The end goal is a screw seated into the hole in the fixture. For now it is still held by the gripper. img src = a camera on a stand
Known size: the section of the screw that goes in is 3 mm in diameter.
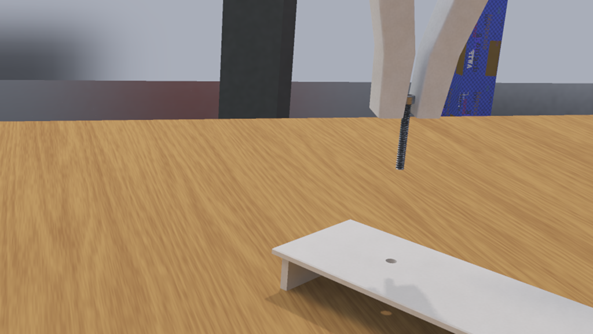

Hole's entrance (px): (391, 260)
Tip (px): (399, 169)
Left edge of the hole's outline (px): (385, 260)
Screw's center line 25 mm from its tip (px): (408, 94)
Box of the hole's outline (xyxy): [385, 258, 396, 263]
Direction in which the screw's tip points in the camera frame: [-0.07, 0.95, 0.29]
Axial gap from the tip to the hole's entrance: 32.4 mm
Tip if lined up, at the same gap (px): (401, 170)
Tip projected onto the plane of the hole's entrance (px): (389, 258)
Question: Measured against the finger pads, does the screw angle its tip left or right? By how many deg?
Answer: 0 degrees
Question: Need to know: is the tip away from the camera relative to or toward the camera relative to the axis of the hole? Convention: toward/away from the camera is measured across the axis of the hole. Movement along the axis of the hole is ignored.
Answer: Away
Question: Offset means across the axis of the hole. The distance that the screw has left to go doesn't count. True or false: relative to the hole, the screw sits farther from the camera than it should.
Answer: True
